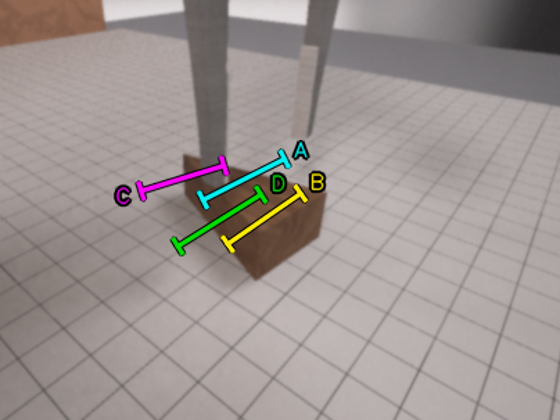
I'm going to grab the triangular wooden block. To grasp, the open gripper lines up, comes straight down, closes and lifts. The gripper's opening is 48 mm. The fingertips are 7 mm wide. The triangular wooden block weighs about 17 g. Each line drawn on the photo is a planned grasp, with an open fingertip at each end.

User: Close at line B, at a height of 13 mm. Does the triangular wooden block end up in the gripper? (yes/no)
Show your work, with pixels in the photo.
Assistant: Open fingertips: (227, 244) and (300, 193)
Way in: clear.
The fingers overlap it by 9 mm from their tips.
Width at the pads: 33 mm
Once gripped, the pads press on it about 15° from head-on.
Weight: about 17 g
Center of mass: (250, 211), 9 mm horizontally from the middle of where it's gripped
The pads can hold that.
Answer: yes
